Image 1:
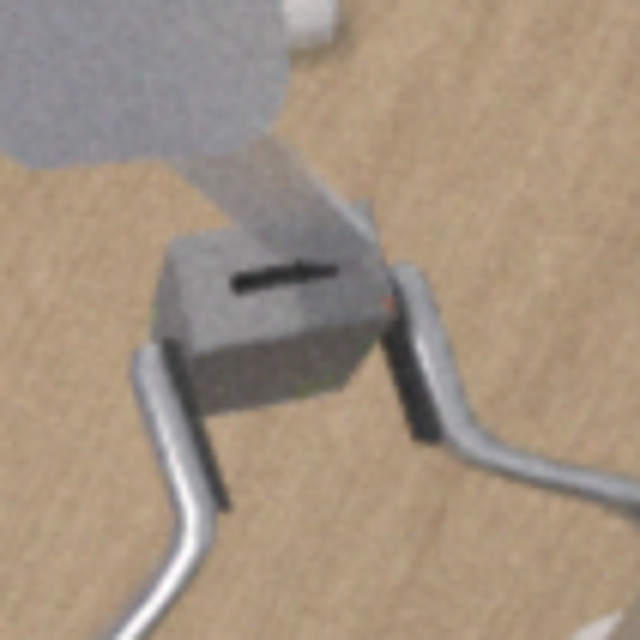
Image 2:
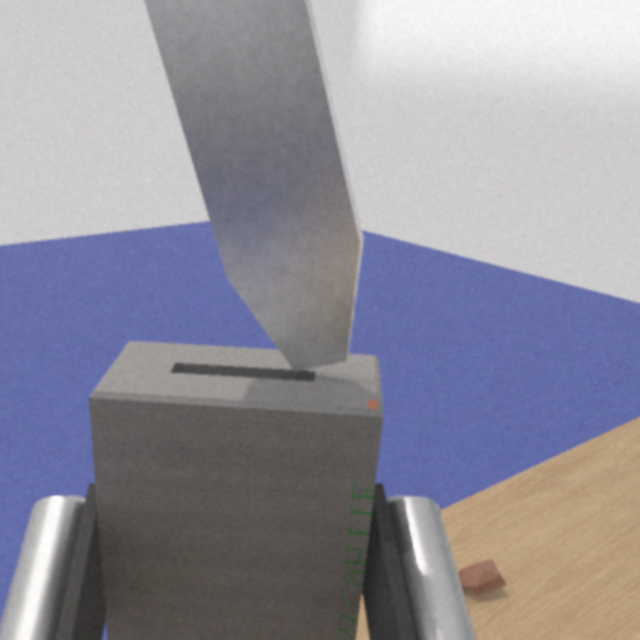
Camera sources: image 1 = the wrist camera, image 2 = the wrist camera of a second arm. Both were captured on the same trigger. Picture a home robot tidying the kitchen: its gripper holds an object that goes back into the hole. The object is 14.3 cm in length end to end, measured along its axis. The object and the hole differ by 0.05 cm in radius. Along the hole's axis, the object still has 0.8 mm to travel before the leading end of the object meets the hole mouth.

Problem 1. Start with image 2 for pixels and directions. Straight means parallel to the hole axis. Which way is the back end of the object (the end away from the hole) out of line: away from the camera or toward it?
Away from the camera

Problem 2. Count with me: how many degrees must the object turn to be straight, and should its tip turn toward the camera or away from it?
4 degrees, away from the camera.

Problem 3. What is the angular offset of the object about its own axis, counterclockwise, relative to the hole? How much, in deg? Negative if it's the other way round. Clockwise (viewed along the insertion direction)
-11

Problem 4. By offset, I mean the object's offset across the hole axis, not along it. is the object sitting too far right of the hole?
yes

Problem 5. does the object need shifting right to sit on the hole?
no

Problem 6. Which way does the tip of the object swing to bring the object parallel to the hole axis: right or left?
Left

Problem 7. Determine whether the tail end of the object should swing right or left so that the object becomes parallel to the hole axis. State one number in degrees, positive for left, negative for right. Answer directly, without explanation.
-18
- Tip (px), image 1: [340, 259]
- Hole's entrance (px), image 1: [283, 275]
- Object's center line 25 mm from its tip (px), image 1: [284, 206]
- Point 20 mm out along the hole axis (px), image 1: [305, 229]
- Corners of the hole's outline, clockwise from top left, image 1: [227, 274], [333, 253], [339, 275], [232, 296]
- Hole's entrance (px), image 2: [243, 371]
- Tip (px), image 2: [321, 365]
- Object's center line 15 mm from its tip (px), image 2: [266, 155]
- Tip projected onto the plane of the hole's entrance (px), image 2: [320, 375]
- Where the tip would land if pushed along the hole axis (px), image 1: [339, 261]

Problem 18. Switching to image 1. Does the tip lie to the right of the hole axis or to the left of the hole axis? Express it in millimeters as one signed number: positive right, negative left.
+5.7

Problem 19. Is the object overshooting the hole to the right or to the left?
right
